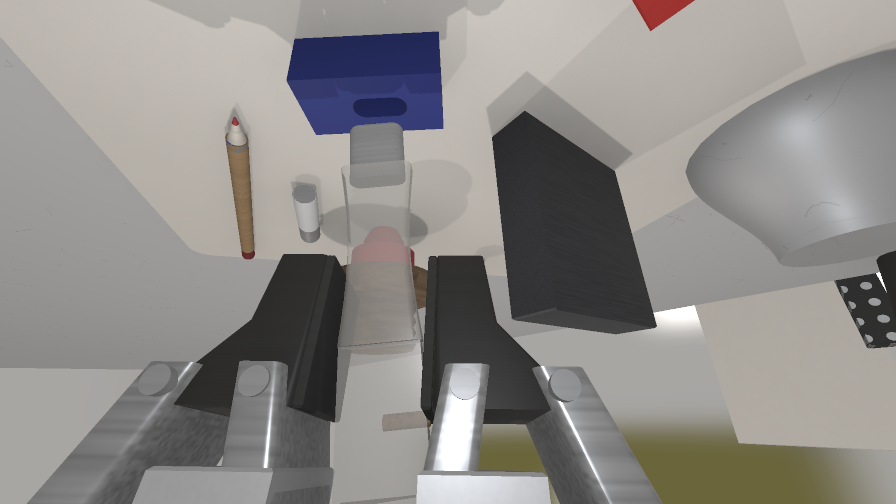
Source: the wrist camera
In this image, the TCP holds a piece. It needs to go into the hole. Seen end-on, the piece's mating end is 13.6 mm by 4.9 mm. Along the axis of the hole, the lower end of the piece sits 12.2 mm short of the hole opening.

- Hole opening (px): [380, 107]
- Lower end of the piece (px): [376, 130]
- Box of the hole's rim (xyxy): [352, 97, 407, 117]
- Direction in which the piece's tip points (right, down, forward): [-0.09, -0.93, 0.35]
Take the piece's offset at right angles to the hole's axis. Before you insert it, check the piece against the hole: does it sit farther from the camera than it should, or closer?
Closer
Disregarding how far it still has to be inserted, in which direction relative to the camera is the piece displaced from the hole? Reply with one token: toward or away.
toward
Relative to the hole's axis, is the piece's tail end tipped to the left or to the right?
Right
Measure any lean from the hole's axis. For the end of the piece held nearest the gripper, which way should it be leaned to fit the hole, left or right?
left
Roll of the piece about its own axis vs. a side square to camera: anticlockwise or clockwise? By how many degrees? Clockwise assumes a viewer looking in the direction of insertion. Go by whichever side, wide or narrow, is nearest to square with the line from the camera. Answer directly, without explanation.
Anticlockwise, 11.2 deg
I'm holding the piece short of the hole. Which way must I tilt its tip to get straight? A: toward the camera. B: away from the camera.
B
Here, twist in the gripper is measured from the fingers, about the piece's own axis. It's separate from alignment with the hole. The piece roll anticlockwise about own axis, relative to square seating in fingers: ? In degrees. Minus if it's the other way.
0.4
